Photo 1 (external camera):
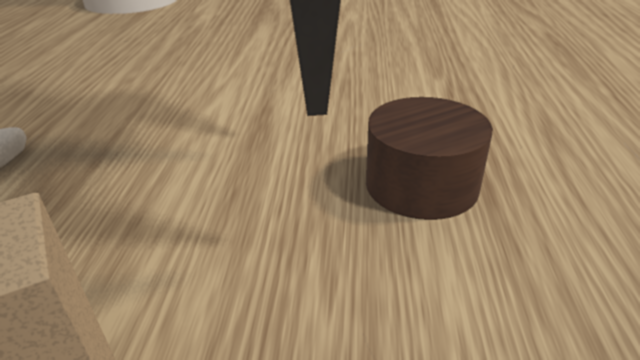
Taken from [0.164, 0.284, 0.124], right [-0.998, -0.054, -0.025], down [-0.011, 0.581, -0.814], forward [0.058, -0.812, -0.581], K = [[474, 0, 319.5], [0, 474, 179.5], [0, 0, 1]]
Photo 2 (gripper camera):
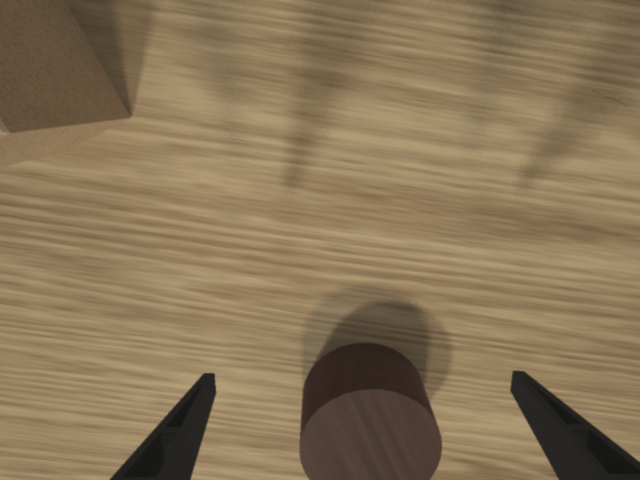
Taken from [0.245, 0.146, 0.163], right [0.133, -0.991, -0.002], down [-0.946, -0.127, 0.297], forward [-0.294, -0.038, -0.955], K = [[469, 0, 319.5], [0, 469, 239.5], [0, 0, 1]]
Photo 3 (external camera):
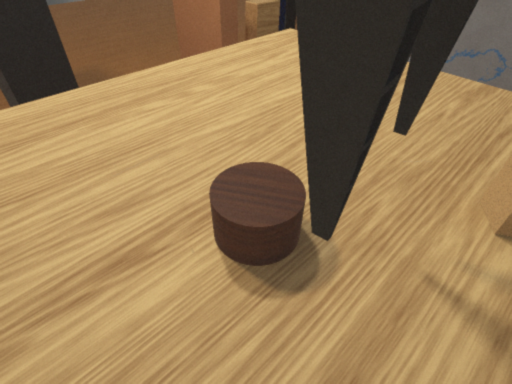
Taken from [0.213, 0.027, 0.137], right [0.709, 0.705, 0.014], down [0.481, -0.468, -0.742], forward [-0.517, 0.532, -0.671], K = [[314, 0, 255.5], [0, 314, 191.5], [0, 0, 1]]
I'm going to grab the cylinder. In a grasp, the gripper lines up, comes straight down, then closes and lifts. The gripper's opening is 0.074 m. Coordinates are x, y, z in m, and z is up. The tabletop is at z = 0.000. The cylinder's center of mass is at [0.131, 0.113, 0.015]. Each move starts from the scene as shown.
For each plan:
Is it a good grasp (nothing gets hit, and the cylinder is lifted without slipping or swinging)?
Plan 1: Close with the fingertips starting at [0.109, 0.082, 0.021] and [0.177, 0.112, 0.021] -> No.
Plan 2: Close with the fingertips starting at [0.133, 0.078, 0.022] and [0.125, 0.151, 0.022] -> Yes.
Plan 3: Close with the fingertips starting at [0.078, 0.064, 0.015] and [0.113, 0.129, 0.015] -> No.
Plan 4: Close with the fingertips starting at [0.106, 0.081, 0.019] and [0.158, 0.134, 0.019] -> Yes.
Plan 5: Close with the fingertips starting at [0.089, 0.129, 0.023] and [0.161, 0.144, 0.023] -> No.
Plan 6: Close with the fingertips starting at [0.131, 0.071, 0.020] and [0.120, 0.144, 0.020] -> Yes.
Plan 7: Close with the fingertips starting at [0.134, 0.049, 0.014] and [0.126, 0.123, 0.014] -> No.
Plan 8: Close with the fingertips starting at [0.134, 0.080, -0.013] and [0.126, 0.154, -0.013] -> No.
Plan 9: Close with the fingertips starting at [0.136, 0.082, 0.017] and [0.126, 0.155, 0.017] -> Yes.
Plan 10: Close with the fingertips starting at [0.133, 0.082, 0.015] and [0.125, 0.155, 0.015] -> Yes.
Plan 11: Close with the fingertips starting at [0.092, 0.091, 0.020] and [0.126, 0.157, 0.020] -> No.
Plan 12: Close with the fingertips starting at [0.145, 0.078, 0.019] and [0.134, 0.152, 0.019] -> Yes.
